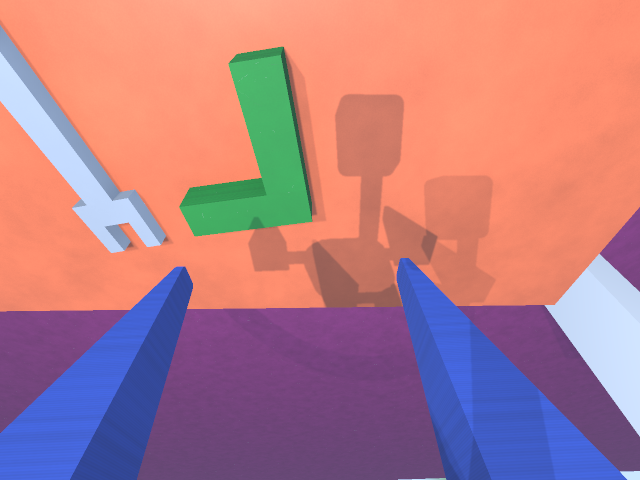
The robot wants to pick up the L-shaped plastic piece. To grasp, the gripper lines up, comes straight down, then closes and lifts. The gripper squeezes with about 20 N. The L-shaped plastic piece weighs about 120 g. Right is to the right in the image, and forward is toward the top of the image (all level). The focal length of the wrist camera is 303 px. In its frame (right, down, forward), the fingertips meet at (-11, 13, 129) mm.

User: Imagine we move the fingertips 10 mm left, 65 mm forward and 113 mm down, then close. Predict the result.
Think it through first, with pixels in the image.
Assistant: Open fingertips: (197, 49) and (354, 44)
Their height above the table: 10 mm
Way in: clear.
The fingers overlap it by 17 mm from their tips.
Width at the pads: 28 mm
Once gripped, the pads press on it head-on.
Weight: about 120 g
Center of mass: (260, 171), 73 mm horizontally from the middle of where it's gripped
The pads can hold that.
Answer: It's held firmly, and lifts cleanly.

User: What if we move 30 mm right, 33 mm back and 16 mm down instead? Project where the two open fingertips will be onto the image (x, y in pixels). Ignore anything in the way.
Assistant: (272, 294) and (436, 287)

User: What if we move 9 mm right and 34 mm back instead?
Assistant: (226, 320) and (404, 313)
